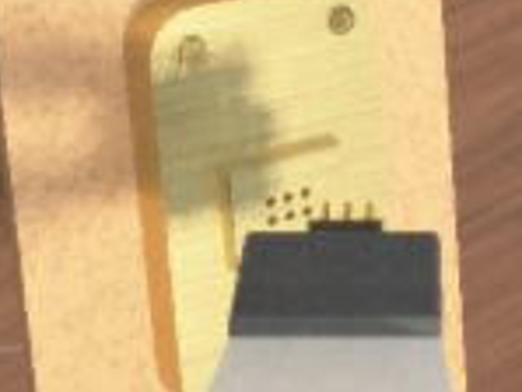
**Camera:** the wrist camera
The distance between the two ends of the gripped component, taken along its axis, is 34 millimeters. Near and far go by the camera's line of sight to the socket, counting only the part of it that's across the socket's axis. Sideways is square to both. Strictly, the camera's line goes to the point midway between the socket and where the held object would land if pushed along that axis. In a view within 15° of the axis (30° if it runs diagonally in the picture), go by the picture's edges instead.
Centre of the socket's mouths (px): [289, 207]
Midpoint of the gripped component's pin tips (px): [347, 213]
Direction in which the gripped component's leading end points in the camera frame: [0.00, -0.32, 0.95]
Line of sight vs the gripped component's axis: 29.4 degrees
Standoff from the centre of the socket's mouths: 20 mm
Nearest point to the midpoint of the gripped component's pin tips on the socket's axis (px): [365, 254]
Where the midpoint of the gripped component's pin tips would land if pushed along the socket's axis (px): [272, 169]
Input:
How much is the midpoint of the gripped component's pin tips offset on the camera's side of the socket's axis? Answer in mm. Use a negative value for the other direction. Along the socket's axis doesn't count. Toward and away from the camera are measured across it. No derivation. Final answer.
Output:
5
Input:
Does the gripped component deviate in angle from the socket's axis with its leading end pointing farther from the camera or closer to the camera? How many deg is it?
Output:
Unclear from this view: somewhere between 16.0 degrees farther and 49.0 degrees farther. I'd look again from closer, or from another side.
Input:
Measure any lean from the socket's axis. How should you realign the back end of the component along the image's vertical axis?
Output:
Tilt it up
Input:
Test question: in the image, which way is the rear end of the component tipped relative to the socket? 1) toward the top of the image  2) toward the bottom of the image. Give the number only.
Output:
2
